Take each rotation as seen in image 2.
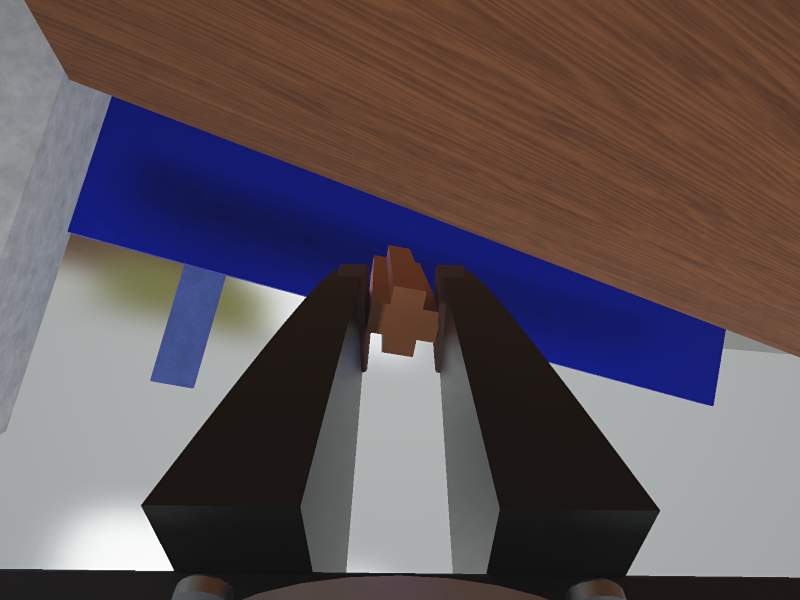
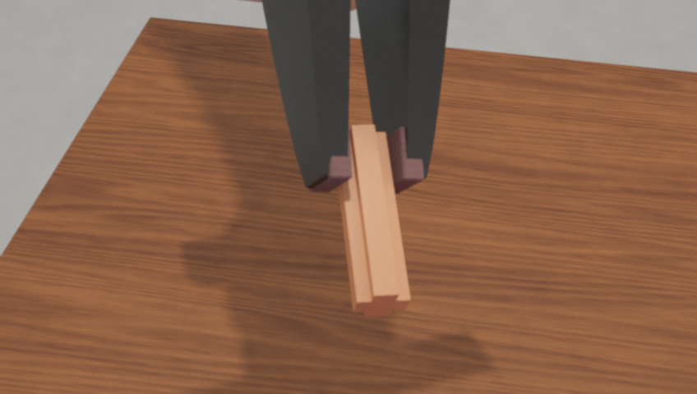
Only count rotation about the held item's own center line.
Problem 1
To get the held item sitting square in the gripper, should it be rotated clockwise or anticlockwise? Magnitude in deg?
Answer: 10° clockwise
